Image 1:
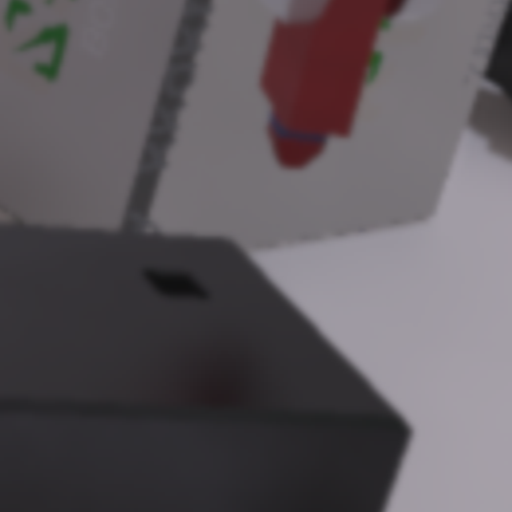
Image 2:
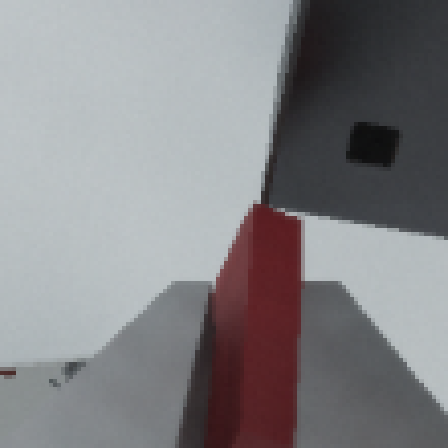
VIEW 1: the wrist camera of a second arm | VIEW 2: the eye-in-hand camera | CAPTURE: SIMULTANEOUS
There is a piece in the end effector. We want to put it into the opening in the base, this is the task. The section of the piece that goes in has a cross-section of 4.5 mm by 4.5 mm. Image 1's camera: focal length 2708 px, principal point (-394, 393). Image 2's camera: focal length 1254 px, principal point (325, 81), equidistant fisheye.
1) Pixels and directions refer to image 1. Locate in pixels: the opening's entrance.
(176, 283)
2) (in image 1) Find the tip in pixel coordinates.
(288, 164)
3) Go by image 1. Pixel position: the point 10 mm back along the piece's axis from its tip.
(316, 59)
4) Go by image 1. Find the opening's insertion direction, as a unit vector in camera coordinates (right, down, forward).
[-0.17, 0.87, 0.46]
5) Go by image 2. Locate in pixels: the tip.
(260, 220)
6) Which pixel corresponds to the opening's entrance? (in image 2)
(373, 146)
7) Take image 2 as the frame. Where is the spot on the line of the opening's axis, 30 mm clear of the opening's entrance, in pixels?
(372, 314)
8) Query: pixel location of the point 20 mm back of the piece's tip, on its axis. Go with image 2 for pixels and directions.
(254, 341)
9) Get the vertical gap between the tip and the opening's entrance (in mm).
9.5
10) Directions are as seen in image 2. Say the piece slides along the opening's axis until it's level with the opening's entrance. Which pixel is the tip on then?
(266, 173)
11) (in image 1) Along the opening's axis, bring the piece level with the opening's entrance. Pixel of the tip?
(258, 259)
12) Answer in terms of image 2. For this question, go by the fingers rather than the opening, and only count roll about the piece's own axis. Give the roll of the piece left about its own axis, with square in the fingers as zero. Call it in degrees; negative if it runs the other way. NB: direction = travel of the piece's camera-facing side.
-23
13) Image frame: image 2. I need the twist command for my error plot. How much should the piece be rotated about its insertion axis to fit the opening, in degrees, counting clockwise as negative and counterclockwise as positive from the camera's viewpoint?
12°
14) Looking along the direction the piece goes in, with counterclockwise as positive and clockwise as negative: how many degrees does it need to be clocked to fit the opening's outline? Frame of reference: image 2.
12°
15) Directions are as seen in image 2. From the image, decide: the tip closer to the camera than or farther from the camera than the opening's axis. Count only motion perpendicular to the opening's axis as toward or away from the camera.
farther
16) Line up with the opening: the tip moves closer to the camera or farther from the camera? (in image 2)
closer
